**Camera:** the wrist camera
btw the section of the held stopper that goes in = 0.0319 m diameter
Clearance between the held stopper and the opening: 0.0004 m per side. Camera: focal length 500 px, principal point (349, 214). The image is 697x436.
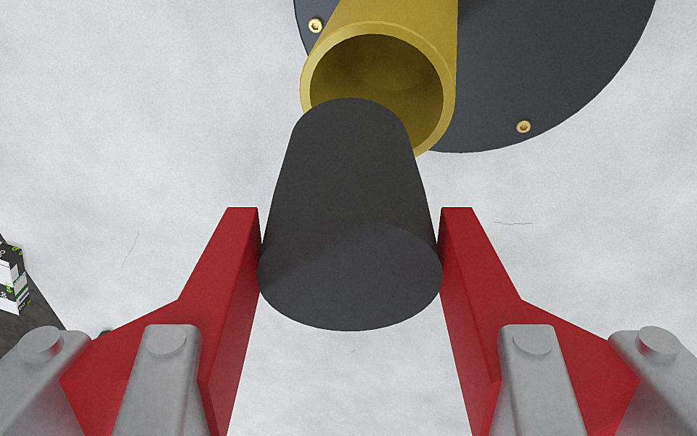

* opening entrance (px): (375, 100)
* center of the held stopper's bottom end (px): (349, 148)
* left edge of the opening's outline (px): (310, 81)
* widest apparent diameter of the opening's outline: 135 px
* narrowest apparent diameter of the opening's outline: 122 px
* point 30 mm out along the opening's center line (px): (355, 172)
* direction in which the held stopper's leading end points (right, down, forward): [0.00, -0.72, 0.69]
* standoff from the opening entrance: 11.3 mm
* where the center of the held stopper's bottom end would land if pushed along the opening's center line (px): (357, 124)
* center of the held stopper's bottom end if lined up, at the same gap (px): (368, 124)

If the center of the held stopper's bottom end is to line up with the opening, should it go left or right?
right

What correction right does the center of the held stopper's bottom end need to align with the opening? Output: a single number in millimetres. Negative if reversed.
2.6

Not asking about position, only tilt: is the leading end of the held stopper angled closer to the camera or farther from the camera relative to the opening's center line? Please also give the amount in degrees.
3° closer

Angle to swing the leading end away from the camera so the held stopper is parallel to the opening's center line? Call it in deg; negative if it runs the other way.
3

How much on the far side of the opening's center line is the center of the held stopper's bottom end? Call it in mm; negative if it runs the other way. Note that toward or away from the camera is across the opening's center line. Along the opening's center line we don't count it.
7.8

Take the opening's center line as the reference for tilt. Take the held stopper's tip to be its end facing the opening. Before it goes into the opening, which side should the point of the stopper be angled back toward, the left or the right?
It should be angled back toward the right.

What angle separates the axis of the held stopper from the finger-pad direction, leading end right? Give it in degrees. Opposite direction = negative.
0
